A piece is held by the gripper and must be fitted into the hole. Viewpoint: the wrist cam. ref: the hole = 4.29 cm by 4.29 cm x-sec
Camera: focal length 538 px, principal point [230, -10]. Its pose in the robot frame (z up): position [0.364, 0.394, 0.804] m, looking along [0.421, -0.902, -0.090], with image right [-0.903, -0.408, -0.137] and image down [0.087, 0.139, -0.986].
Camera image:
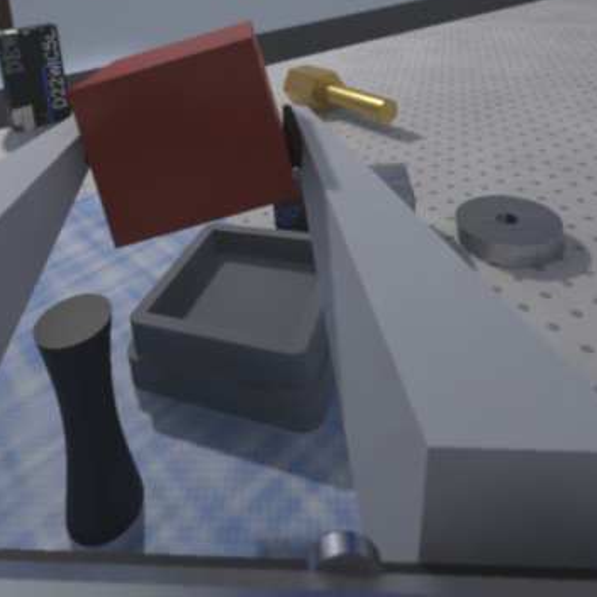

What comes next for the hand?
Tilt the piece's rear end 8.6° right and 4.5° closer to the camera, pivoting on its bottom. Twist it 23.2° clockwise, as seen from its rear end. Move the piece 5.1 mm right and 25.3 mm farther from the camera. Then slide it straight in.

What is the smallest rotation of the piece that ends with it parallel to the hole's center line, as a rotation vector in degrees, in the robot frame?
[0, -10, 0]

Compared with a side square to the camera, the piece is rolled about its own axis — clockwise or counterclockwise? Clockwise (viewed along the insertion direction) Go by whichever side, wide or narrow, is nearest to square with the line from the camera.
clockwise

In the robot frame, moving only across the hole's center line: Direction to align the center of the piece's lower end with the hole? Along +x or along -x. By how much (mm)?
7.7 mm +x

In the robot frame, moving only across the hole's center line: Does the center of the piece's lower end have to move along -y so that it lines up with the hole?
yes
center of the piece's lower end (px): [213, 185]
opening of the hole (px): [245, 275]
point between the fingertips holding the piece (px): [201, 110]
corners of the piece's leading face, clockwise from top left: [150, 176], [286, 137], [300, 197], [115, 249]
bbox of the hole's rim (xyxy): [145, 229, 333, 341]
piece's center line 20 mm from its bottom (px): [189, 107]
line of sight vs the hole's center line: 57.1°
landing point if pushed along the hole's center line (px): [236, 340]
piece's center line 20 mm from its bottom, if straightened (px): [201, 106]
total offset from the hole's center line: 25.8 mm
